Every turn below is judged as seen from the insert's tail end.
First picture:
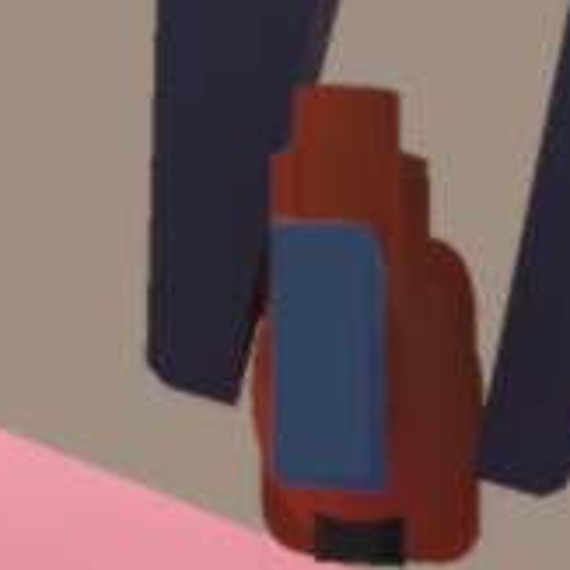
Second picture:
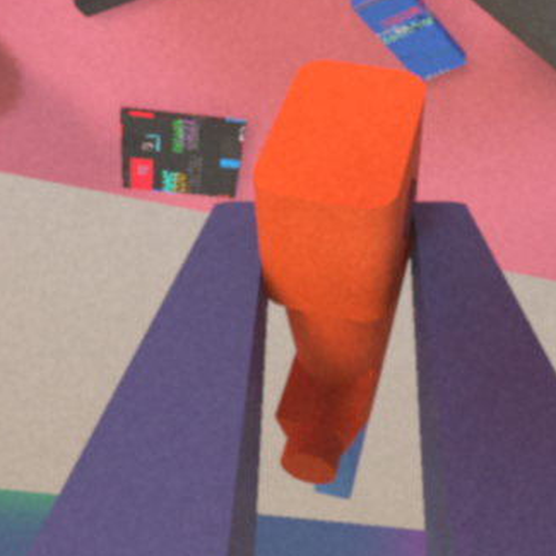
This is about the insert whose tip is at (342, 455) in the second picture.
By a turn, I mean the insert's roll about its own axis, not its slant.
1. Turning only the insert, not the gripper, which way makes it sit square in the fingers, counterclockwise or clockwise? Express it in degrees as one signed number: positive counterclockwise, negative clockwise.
13
